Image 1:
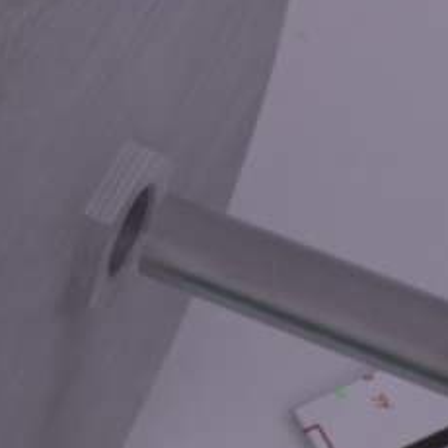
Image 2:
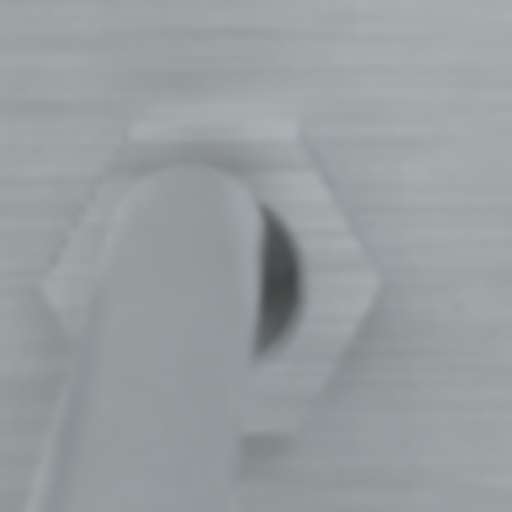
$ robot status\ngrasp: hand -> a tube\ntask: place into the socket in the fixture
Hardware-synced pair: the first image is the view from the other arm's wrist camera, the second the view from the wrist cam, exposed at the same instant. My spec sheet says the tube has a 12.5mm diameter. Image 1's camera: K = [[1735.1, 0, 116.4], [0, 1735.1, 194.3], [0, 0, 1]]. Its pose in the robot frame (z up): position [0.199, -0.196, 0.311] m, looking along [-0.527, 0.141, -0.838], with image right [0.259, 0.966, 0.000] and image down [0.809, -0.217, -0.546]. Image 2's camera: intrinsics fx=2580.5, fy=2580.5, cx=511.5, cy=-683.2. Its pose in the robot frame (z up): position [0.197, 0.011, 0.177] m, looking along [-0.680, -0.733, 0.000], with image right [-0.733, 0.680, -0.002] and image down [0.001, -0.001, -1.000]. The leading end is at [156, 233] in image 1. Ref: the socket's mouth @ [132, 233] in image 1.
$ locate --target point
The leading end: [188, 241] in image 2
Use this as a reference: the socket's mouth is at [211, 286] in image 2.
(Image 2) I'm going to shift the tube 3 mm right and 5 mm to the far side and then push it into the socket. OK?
Yes. It's already straight, so go ahead.
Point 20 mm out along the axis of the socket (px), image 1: [258, 287]
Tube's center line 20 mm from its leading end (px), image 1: [288, 285]
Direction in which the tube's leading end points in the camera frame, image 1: [-0.91, -0.35, 0.23]
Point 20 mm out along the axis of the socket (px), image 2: [185, 388]
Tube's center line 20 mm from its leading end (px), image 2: [167, 341]
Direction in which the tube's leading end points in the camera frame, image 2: [-0.05, 0.00, 1.00]
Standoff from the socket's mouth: 4 mm
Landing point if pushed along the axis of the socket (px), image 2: [193, 222]
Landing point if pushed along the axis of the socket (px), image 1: [128, 221]
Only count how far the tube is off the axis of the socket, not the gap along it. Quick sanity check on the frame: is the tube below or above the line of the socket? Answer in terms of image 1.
Above
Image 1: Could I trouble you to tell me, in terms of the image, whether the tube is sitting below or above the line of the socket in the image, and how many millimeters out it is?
Above, 1 mm
